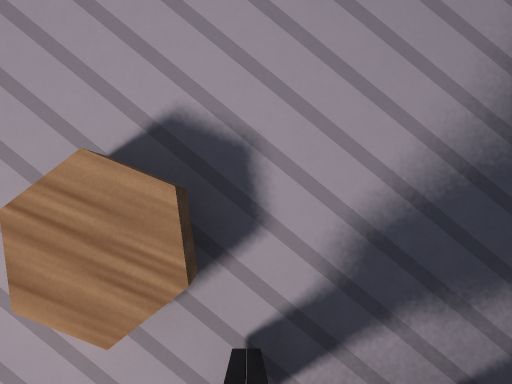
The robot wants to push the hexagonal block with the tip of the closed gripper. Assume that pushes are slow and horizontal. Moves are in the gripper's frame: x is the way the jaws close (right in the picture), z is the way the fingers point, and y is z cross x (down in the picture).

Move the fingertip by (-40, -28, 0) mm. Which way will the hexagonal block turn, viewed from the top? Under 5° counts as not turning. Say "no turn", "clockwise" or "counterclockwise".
clockwise
